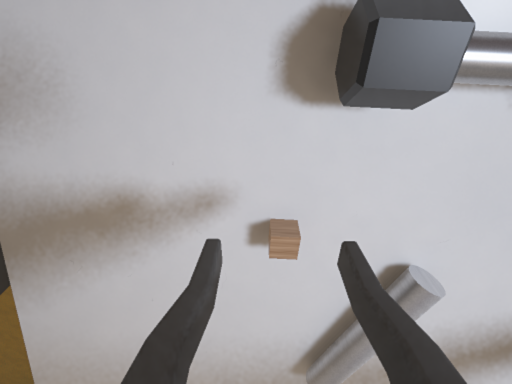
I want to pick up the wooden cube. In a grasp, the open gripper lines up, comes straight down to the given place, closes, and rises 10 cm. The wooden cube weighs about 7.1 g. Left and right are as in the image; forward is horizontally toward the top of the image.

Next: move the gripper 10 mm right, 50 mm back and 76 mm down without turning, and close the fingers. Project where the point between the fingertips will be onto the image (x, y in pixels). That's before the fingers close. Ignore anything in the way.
[284, 233]

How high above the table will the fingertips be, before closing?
9 mm

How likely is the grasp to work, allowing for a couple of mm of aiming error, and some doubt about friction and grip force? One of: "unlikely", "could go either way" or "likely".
likely
